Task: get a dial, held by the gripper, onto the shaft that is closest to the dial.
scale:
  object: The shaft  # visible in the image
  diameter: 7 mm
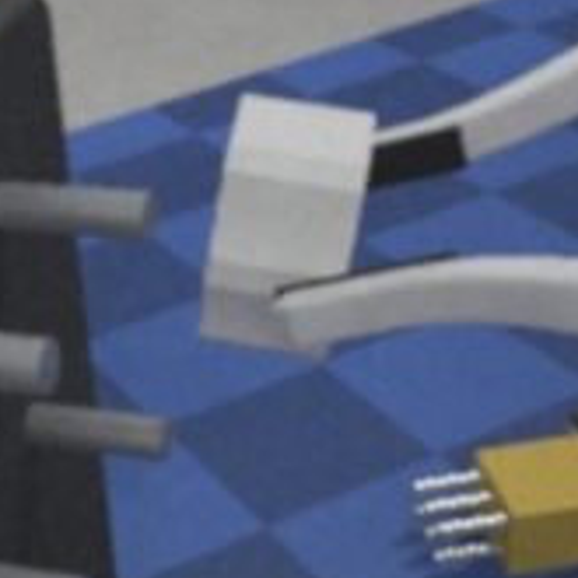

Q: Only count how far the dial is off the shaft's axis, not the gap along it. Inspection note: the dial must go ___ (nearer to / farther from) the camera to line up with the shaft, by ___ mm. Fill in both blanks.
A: Nearer to, 3.3 mm

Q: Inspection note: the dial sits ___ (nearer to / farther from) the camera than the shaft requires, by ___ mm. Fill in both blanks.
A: Farther from, 3.3 mm

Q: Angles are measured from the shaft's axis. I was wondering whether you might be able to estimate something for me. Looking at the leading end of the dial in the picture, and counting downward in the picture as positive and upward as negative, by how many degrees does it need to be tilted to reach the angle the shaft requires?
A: +5°

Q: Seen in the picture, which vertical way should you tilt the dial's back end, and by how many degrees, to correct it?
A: Up, 5°

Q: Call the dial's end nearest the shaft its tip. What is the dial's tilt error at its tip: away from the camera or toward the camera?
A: The tip is off by 12° toward the camera.

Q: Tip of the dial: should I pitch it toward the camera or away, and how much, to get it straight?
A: Away, 12°
